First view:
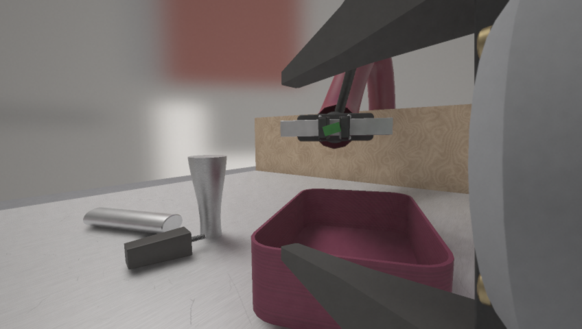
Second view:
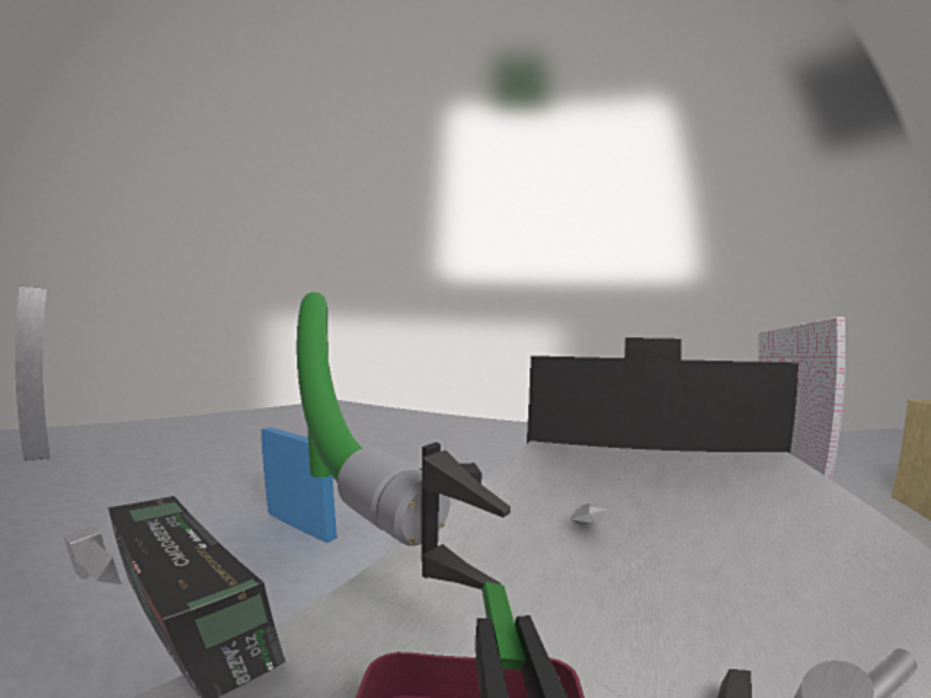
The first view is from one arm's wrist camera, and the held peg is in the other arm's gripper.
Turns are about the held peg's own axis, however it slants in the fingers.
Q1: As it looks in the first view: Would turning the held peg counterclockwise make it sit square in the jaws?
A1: No
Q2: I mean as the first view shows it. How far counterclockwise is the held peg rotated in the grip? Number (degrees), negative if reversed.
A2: 16
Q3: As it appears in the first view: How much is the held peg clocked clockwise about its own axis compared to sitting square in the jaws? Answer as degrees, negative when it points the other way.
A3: -16
